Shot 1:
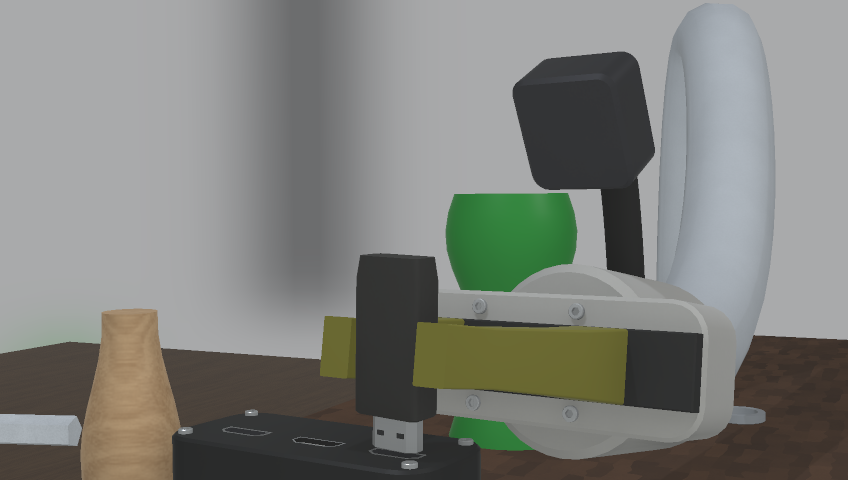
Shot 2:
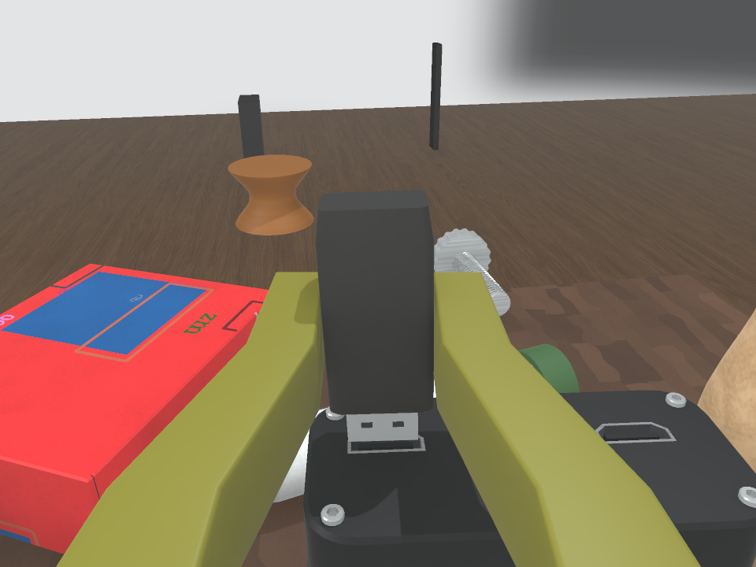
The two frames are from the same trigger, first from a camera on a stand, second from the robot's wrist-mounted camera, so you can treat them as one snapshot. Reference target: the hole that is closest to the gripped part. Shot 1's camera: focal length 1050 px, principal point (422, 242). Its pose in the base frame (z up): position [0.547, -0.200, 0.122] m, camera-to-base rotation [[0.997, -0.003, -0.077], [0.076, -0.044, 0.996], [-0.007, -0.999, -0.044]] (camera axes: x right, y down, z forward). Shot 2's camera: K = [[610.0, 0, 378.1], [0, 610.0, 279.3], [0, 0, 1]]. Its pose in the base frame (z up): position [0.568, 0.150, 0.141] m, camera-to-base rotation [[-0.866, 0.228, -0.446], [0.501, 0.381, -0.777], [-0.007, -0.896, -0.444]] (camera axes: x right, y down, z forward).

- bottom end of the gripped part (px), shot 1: (395, 448)
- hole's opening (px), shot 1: (395, 453)
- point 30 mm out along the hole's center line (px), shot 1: (394, 338)
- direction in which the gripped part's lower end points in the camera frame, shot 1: [-0.01, 1.00, 0.07]
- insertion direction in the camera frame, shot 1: [0.01, 1.00, 0.04]
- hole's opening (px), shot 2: (385, 441)
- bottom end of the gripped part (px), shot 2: (383, 434)
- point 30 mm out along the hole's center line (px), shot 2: (385, 313)
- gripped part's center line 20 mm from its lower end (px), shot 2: (379, 350)
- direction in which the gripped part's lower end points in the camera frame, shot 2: [0.04, 0.90, 0.43]
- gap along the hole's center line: 1 mm
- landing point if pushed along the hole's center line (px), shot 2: (383, 439)
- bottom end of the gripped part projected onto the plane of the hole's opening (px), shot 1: (395, 454)
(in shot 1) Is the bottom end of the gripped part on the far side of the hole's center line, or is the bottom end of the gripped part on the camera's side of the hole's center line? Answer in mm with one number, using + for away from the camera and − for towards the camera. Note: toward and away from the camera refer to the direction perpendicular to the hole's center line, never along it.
-1
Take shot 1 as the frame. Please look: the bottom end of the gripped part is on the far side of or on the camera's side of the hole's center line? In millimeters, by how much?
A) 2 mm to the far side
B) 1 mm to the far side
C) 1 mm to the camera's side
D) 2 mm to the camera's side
C
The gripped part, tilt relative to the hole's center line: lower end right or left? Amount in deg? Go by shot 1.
1° left
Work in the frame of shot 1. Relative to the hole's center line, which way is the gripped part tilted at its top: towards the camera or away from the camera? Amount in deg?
1° towards
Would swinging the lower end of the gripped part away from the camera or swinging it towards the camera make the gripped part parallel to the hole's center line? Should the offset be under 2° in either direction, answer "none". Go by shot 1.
none
